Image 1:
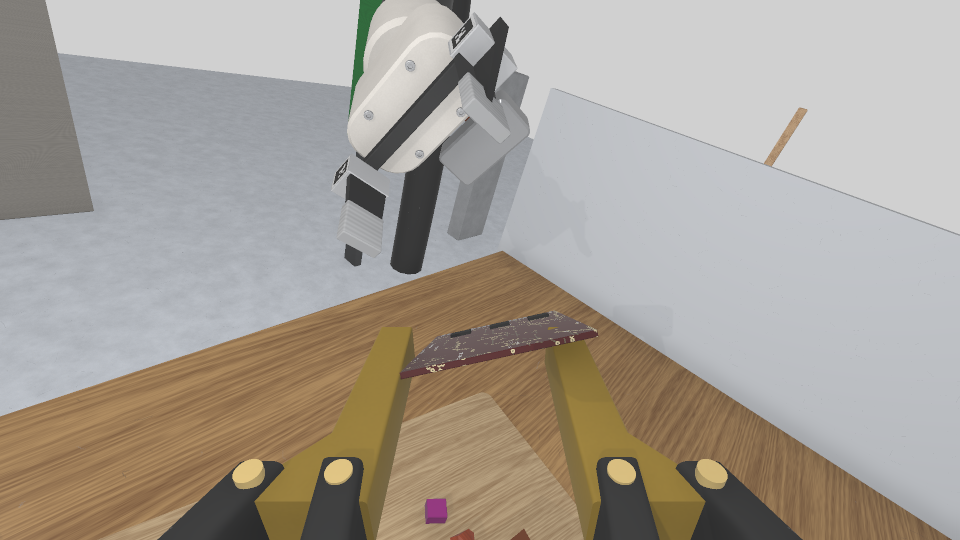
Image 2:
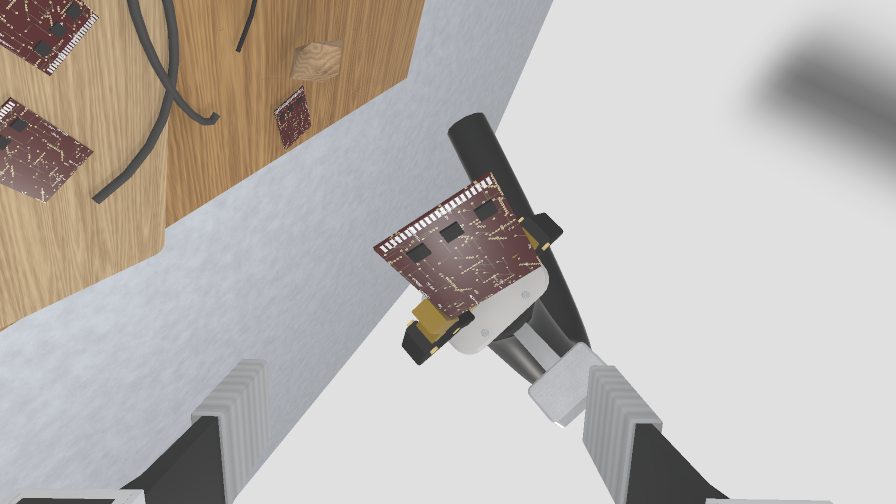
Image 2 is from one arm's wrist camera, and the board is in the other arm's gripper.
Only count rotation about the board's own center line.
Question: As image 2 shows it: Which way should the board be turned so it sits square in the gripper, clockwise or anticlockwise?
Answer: Anticlockwise
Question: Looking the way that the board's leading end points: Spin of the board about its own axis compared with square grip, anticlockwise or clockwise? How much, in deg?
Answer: Anticlockwise, 13°
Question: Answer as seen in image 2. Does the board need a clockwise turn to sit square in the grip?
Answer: No
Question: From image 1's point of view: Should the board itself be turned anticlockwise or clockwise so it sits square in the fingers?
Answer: Clockwise
